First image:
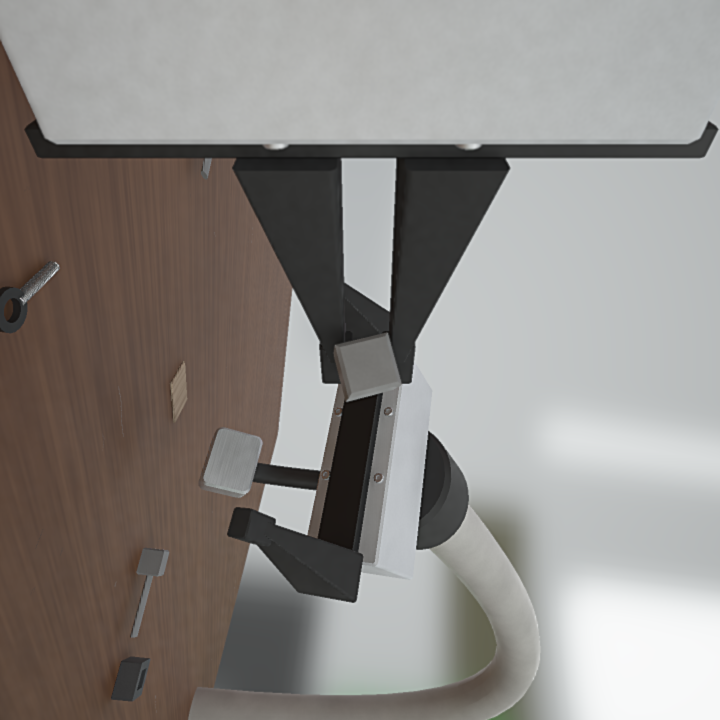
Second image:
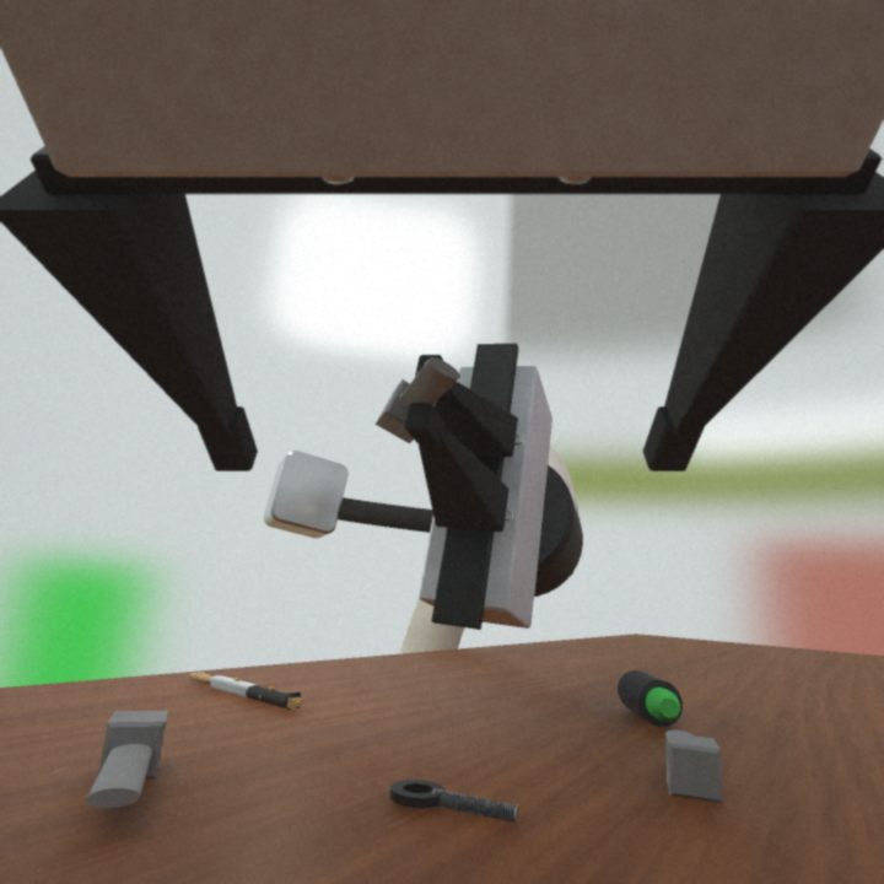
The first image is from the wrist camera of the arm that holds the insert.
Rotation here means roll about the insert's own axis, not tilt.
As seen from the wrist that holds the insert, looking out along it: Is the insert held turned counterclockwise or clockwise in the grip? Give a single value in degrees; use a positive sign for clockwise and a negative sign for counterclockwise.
-15
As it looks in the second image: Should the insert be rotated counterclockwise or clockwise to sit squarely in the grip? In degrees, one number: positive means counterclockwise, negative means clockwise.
15
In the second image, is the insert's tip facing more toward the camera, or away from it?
toward
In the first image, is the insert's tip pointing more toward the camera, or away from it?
away
